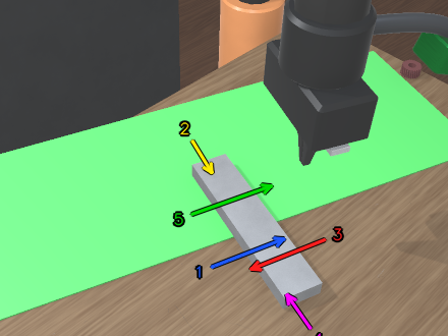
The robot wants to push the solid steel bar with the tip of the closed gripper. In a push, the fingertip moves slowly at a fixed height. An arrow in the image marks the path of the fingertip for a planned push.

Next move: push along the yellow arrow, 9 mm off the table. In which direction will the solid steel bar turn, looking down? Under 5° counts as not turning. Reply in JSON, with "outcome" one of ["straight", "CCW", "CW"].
{"outcome": "straight"}
